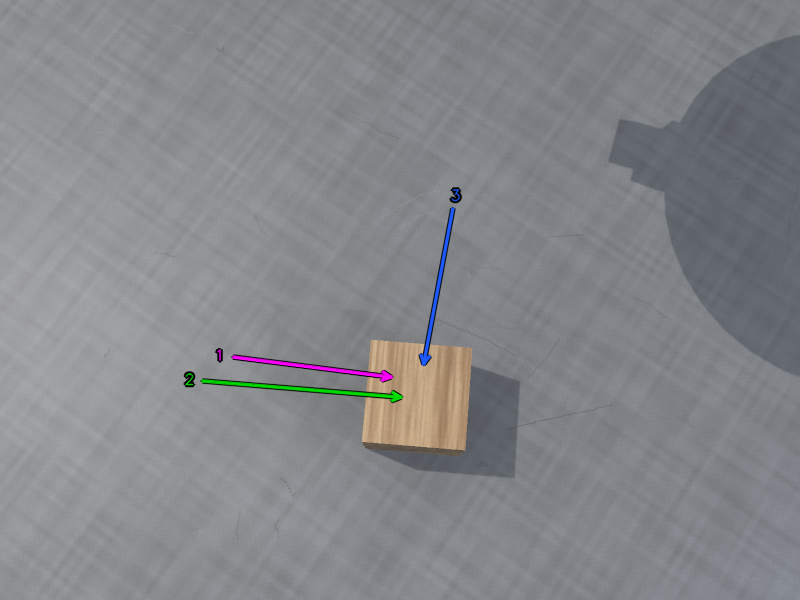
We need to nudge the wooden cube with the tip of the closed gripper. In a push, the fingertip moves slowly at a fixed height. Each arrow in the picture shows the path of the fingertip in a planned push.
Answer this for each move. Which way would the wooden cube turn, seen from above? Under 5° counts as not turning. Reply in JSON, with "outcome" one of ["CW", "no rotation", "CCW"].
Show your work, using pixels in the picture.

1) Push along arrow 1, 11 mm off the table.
Center of mass: (416, 400)
Path: (233, 357) to (390, 377)
Looking along the push, its line passes 6 mm left of the center of mass.
Pushing on the left turns it clockwise.
Answer: {"outcome": "CW"}
